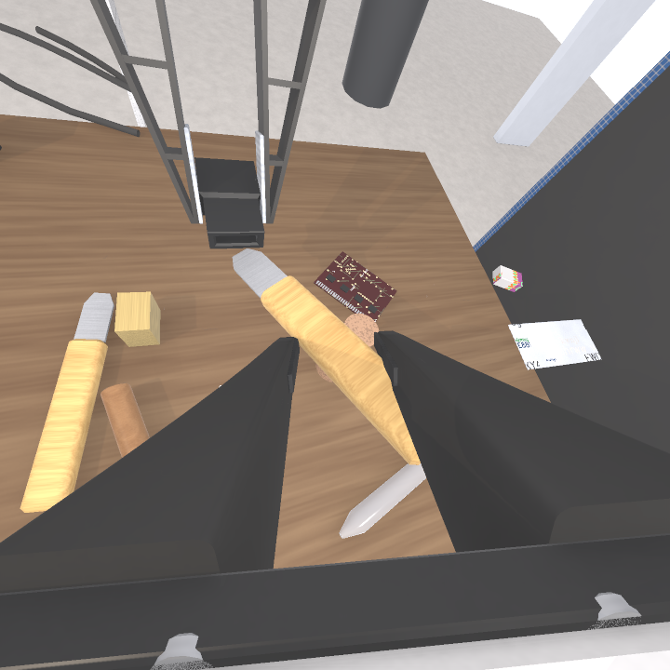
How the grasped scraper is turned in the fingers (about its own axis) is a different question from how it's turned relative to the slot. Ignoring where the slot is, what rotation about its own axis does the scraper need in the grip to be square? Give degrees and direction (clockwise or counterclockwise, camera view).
6° clockwise

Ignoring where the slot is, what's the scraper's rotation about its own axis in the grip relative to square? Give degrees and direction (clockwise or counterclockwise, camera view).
6° counterclockwise

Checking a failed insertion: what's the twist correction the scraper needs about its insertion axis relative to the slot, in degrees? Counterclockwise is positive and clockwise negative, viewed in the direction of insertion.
-14°

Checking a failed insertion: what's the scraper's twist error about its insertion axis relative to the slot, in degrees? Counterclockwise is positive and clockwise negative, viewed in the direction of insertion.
14°

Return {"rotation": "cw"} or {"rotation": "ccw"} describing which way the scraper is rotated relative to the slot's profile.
{"rotation": "ccw"}

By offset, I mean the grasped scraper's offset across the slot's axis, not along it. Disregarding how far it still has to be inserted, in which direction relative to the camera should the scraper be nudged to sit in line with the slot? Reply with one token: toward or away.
toward

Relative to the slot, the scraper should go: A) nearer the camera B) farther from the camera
A

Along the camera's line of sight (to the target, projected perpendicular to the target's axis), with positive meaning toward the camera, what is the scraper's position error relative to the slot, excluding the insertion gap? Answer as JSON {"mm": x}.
{"mm": -4.4}

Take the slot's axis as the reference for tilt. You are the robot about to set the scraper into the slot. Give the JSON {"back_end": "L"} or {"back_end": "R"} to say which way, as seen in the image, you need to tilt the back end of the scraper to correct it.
{"back_end": "L"}

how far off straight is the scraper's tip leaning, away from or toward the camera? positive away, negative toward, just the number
+19°

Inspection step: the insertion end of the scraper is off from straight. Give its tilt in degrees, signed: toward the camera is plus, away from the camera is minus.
-19°
